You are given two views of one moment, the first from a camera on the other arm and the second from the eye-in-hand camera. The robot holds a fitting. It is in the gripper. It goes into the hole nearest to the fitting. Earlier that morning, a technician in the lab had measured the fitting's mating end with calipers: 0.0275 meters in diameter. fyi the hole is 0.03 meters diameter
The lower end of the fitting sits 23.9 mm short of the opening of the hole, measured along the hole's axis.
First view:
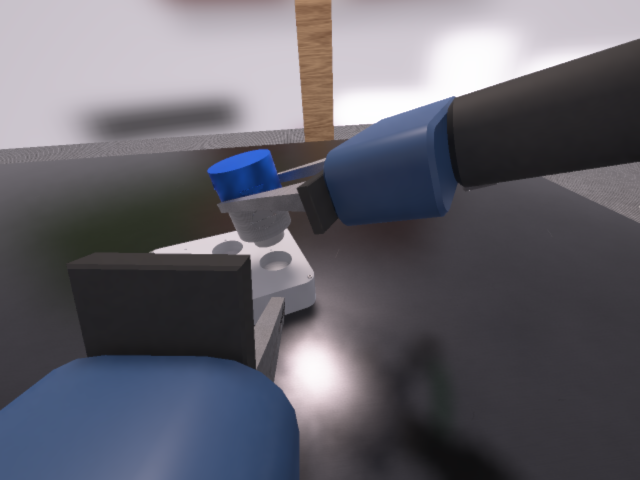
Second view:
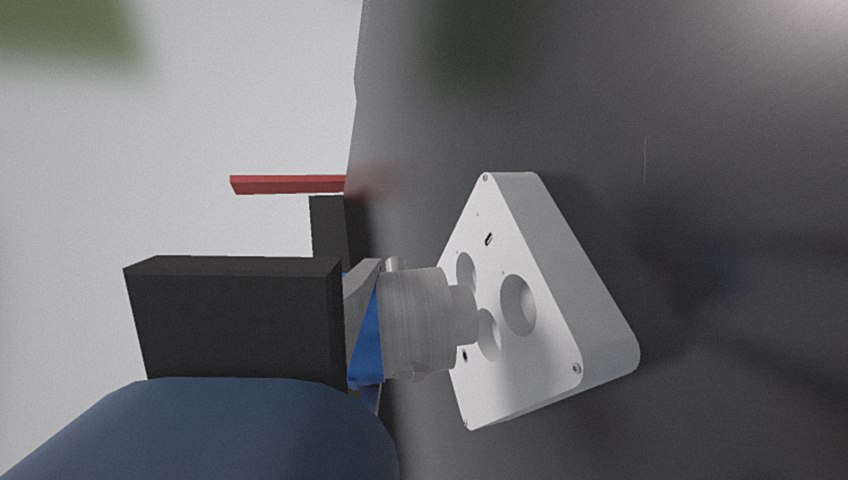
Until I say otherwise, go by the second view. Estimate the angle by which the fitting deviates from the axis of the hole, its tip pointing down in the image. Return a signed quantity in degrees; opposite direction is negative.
1.8

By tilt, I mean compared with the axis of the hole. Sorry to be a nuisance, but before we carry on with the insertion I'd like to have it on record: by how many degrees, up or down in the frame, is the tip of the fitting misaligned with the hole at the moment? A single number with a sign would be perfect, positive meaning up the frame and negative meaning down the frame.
-1.8°

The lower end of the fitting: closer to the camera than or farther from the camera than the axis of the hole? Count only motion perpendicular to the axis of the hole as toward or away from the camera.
farther

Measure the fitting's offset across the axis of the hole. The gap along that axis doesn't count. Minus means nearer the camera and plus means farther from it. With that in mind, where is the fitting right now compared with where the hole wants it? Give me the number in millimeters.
+2 mm

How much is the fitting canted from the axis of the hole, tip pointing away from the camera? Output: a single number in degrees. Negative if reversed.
-10.8

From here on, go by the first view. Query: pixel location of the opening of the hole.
(275, 260)

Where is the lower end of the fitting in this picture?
(269, 239)

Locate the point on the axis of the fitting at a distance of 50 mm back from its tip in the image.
(249, 186)

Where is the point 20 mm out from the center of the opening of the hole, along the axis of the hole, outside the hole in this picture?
(272, 242)

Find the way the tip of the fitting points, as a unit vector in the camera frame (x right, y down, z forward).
[0.23, 0.83, 0.51]

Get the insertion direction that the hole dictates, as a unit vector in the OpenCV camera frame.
[0.05, 0.83, 0.55]

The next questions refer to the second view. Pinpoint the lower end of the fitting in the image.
(470, 313)

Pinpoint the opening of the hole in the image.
(516, 305)

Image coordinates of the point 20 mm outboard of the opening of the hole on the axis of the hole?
(479, 310)

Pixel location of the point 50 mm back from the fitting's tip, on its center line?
(361, 326)

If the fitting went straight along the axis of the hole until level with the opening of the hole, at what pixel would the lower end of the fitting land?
(514, 306)

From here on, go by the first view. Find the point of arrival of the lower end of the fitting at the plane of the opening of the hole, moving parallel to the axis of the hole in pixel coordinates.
(273, 260)

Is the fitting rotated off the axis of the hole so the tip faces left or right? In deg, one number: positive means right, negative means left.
10.2

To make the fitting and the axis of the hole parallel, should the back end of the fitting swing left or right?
right
